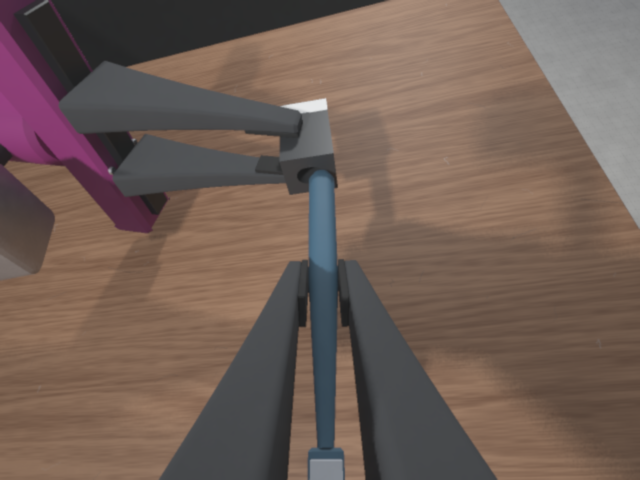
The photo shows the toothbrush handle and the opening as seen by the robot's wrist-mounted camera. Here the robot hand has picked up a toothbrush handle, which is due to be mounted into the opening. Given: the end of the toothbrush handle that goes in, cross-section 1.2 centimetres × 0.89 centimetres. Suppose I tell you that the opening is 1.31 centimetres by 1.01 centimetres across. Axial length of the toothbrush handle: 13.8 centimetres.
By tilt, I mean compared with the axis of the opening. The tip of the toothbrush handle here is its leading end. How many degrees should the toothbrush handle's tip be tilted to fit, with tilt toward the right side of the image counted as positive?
-4°
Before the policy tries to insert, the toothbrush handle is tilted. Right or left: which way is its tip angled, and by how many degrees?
Right, 4 degrees
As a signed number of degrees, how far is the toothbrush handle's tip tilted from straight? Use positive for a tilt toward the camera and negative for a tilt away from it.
+6°
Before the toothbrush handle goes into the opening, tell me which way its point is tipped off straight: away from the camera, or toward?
Toward
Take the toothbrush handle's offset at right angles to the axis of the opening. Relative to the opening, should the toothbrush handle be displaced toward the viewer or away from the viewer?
Away from the viewer
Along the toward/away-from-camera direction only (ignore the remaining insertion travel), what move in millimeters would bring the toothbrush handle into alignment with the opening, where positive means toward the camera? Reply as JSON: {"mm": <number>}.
{"mm": -1.5}
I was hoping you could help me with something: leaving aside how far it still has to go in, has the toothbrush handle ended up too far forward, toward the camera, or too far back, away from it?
forward
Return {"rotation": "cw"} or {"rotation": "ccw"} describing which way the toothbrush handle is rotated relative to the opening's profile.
{"rotation": "cw"}
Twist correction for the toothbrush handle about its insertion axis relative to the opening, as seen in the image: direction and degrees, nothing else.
counterclockwise 7°
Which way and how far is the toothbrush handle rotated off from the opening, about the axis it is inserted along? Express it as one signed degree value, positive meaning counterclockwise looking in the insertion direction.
-7°
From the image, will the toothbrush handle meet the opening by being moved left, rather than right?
Yes
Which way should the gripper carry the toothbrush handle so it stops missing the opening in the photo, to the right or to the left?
It should carry it to the left.
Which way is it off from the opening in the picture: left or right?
Right
